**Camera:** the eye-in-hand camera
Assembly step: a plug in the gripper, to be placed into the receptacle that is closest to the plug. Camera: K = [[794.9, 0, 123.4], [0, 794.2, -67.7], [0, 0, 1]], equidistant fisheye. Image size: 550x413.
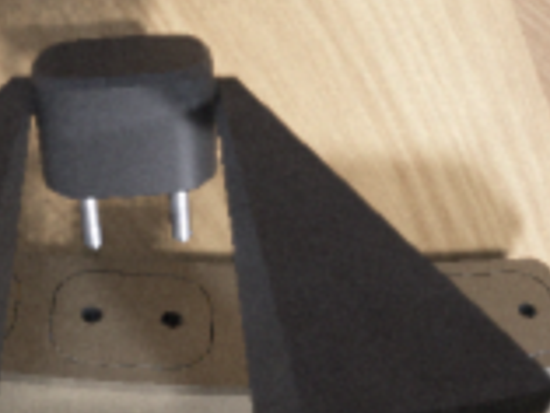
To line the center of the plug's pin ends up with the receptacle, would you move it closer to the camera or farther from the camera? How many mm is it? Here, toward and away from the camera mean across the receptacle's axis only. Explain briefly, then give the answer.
Leading end at x=137, y=239, receptacle at x=131, y=317
Gap along the axis ≈ 27.2 mm
Pushed straight in, it lands at x=130, y=320
Its miss has a component of 3.2 px closer to the camera
Scale that way ≈ 3.07 px/mm
Offset = 3.2 / 3.07 = 1.0 mm
=> 1.0 mm farther
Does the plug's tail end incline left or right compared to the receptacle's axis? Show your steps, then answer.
Leading end at x=137, y=239
30 mm back along its center line: x=126, y=118
If it were straight, that would be at x=146, y=128
The difference has a component of 21.5 px left
At about 5.08 px/mm, that's 21.5 / 5.08 = 4.2 mm
Its tail end leans asin(4.2 / 30) = 8° that way, so its leading end points right
=> left
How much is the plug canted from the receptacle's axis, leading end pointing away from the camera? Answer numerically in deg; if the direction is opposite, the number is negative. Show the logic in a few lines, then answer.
If it were straight, the plug would be seen about 47° from end-on
It's seen about 55° from end-on
Its tail end leans 55 - 47 = 8° farther from the camera, so its leading end points closer to the camera
=> -8
